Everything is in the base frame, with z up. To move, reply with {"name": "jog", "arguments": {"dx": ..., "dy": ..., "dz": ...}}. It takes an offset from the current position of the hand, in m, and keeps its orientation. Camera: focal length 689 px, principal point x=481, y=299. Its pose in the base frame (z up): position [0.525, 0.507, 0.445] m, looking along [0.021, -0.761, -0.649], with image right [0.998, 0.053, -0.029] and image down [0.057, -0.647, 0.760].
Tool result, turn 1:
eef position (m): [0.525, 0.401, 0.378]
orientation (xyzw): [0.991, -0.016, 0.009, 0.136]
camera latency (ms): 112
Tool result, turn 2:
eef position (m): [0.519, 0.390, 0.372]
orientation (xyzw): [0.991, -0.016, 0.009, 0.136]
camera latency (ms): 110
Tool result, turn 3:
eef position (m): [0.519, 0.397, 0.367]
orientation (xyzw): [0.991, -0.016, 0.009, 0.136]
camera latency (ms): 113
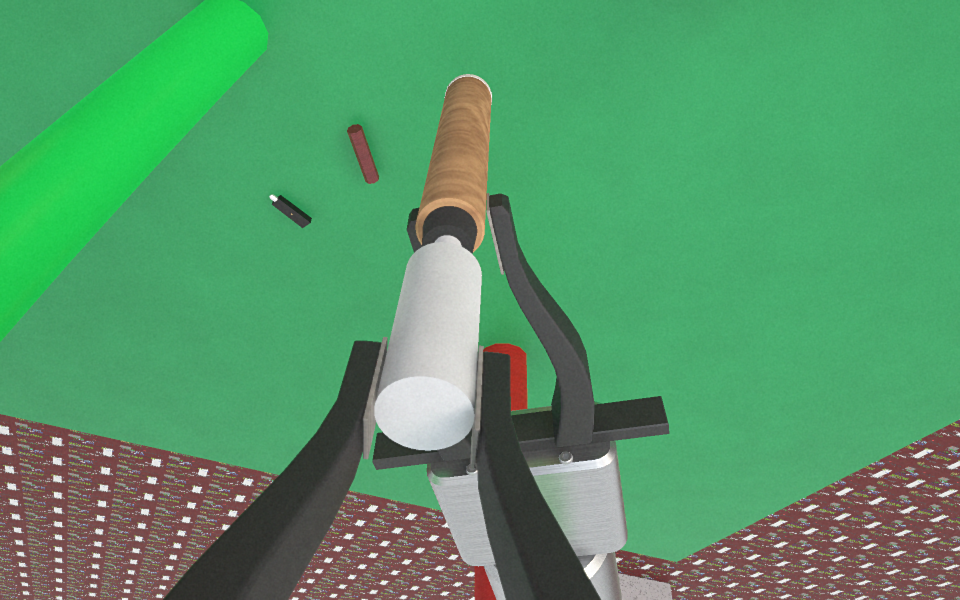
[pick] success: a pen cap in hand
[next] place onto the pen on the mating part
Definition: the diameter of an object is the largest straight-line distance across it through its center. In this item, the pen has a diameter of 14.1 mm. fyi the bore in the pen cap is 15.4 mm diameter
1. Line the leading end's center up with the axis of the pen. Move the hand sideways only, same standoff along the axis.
{"name": "jog", "arguments": {"dx": 0.000, "dy": 0.000, "dz": 0.000}}

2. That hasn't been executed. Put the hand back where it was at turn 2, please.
{"name": "jog", "arguments": {"dx": 0.000, "dy": -0.007, "dz": 0.005}}

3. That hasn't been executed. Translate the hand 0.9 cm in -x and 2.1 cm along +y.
{"name": "jog", "arguments": {"dx": -0.009, "dy": 0.021, "dz": 0.000}}
